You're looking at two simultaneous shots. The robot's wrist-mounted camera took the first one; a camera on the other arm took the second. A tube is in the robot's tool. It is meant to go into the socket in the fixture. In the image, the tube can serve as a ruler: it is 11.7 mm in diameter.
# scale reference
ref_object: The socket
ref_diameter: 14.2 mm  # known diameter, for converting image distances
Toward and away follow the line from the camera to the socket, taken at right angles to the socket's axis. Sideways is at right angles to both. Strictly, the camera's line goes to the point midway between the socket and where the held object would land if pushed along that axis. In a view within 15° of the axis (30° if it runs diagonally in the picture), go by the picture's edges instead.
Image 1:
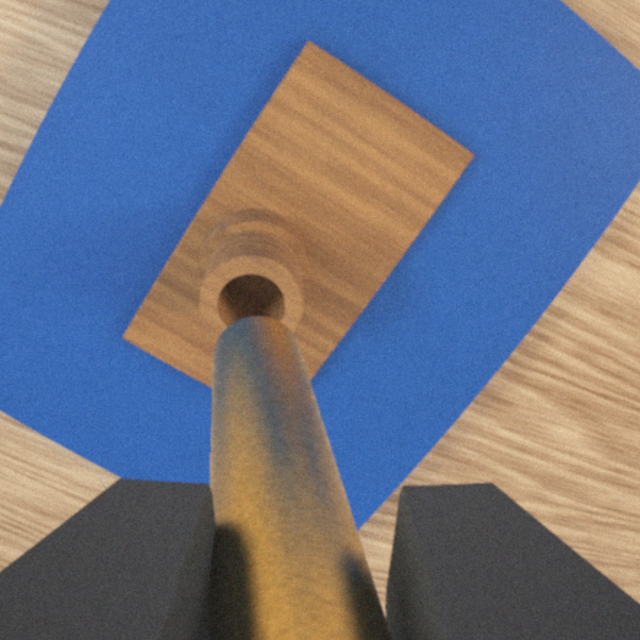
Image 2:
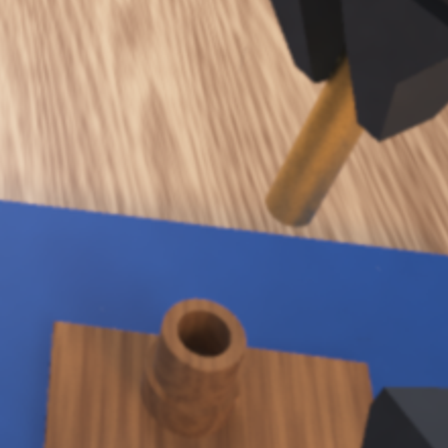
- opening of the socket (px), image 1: (251, 305)
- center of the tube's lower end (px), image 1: (256, 357)
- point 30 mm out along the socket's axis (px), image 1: (245, 377)
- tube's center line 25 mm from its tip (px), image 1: (269, 450)
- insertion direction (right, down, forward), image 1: [-0.03, -0.33, 0.94]
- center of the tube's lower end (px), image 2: (289, 207)
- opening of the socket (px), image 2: (204, 333)
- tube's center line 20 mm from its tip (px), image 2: (318, 153)
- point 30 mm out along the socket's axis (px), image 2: (223, 264)
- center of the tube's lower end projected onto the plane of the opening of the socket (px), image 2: (251, 323)
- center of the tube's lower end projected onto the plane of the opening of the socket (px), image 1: (262, 245)
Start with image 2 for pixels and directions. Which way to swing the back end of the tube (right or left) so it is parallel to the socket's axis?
left
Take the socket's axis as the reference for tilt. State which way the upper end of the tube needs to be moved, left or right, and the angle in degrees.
Left, 7 degrees
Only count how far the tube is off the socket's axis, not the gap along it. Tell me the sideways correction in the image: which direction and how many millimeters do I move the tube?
Left, 10.5 mm
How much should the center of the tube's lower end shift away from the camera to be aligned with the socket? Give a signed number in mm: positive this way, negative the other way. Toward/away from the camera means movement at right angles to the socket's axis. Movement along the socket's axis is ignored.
-8.5
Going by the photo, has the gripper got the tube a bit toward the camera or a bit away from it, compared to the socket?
A bit away from the camera, 8.5 mm.
